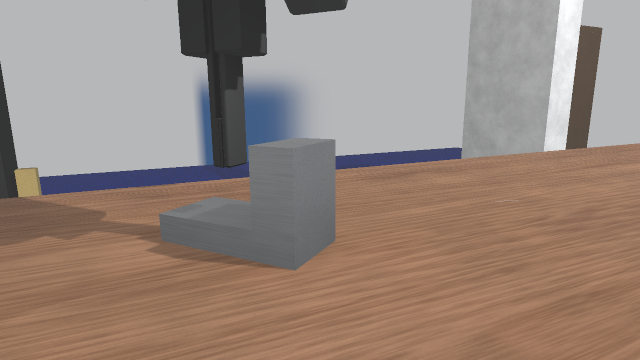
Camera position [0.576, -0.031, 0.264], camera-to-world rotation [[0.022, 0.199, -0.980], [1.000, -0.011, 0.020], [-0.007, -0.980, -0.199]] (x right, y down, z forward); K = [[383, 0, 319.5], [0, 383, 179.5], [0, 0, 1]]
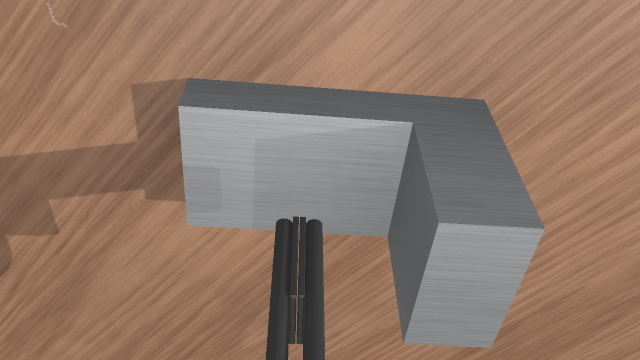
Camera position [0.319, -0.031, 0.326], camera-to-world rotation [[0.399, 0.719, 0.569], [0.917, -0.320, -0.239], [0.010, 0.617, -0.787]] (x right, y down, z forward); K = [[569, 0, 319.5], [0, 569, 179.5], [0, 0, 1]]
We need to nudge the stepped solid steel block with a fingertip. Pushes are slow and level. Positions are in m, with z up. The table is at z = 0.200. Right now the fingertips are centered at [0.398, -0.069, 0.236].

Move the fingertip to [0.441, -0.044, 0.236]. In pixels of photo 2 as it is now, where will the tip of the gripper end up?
[459, 322]

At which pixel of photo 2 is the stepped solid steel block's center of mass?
[378, 190]

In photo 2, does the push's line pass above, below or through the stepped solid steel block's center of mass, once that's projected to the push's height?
Below it

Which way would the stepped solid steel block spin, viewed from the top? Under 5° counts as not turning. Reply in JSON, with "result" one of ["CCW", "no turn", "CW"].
{"result": "CCW"}
